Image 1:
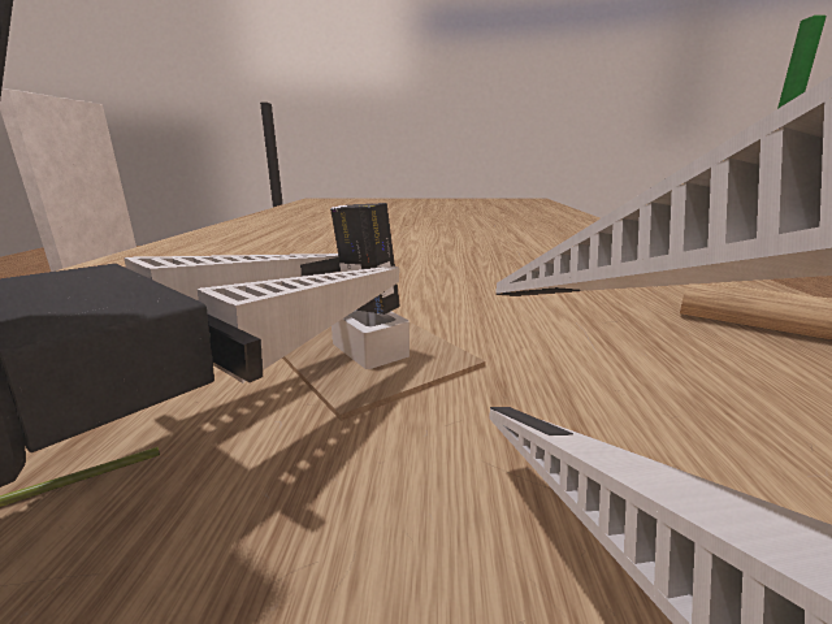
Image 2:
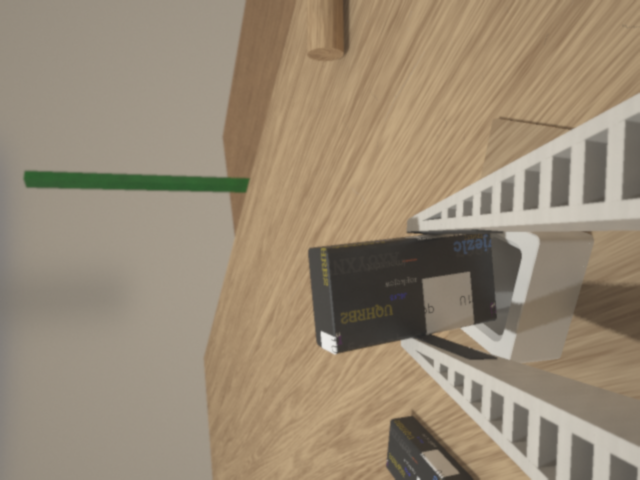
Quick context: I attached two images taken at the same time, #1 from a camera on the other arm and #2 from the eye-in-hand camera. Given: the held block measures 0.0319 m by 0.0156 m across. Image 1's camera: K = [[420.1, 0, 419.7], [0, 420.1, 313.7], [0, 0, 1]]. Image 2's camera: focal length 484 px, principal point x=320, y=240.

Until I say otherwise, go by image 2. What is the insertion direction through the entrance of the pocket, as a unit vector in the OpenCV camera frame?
[0.94, -0.01, 0.34]
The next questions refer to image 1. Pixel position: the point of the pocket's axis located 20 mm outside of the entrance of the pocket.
x=366, y=284
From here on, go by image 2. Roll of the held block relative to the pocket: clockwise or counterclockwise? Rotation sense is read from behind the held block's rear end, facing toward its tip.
Counterclockwise
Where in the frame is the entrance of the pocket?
x=492, y=286
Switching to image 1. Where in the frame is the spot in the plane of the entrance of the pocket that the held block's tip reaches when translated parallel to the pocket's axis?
x=373, y=316
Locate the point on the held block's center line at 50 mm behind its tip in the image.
x=361, y=226
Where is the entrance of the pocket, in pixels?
x=368, y=315
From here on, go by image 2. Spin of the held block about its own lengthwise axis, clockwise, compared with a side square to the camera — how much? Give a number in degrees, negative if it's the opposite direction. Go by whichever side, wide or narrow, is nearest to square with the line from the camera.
10
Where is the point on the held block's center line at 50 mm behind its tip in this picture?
x=354, y=293
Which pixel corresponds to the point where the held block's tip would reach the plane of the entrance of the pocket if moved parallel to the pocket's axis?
x=492, y=273
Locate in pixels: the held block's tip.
x=478, y=274
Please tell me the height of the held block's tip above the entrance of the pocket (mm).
5.9 mm
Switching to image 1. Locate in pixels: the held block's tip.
x=373, y=307
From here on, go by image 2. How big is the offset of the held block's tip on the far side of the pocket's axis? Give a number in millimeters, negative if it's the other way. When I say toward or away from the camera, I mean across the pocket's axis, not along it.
-0.5
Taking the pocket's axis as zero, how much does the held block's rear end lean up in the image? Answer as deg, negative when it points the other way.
-5
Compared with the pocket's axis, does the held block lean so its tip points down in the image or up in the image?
Up
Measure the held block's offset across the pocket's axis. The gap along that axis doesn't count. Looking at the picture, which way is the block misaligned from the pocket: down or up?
Up
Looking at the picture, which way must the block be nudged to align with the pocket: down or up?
Down
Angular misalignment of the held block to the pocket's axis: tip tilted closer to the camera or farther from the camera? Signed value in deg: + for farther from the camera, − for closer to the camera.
2
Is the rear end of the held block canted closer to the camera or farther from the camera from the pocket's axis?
Closer
